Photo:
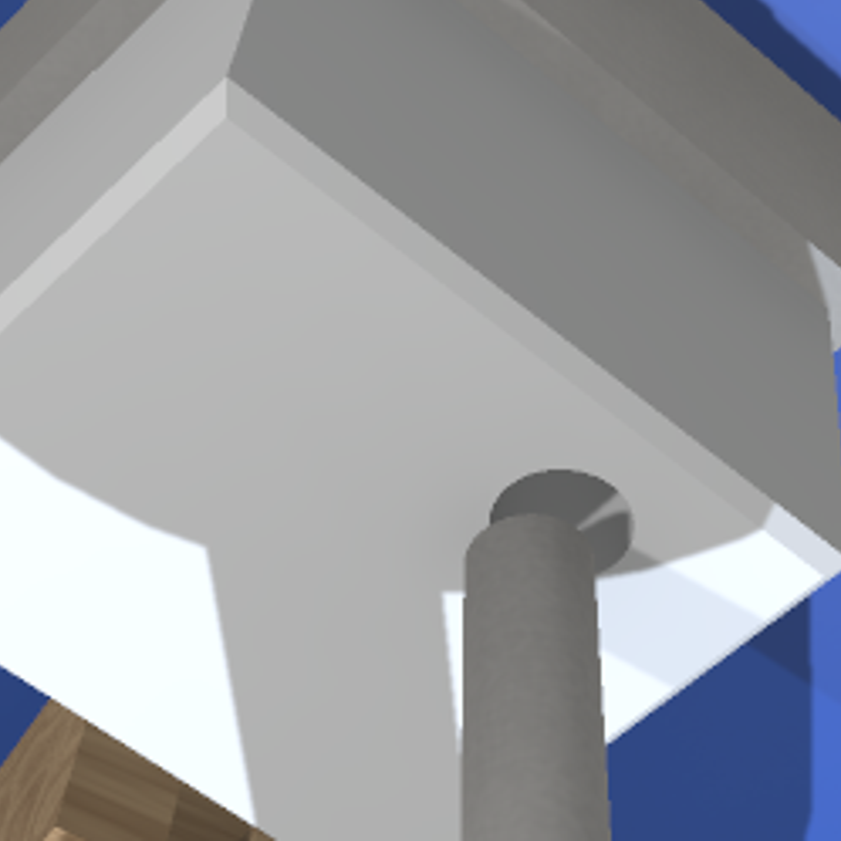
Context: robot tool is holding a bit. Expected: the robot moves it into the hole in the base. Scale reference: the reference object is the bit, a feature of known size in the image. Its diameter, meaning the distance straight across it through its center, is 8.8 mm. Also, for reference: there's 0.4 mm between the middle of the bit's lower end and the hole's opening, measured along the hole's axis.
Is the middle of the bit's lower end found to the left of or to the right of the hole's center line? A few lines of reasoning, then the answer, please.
Leading end at [529, 555], hole at [561, 525]
Gap along the axis ≈ 0.4 mm
Pushed straight in, it lands at [529, 551]
Its miss has a component of 30.2 px left
Scale that way ≈ 14.85 px/mm
Offset = 30.2 / 14.85 = 2.0 mm
So: Left
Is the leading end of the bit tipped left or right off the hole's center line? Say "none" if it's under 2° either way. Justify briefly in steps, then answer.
Leading end at [529, 555]
20 mm back along its center line: [534, 784]
If it were straight, that would be at [509, 785]
The difference has a component of 24.5 px right
At about 16.71 px/mm, that's 24.5 / 16.71 = 1.5 mm
Its rear end leans asin(1.5 / 20) = 4° that way, so its leading end points left
So: Left
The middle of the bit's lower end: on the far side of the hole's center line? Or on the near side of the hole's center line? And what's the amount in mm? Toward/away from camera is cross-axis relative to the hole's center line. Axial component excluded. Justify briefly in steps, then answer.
Leading end at [529, 555], hole at [561, 525]
Gap along the axis ≈ 0.4 mm
Pushed straight in, it lands at [529, 551]
Its miss has a component of 27.3 px to the far side
Scale that way ≈ 11.32 px/mm
Offset = 27.3 / 11.32 = 2.4 mm
So: 2.4 mm to the far side
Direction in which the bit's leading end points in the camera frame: [-0.08, -0.49, 0.87]
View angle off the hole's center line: 42°
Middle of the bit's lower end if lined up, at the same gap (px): [561, 530]
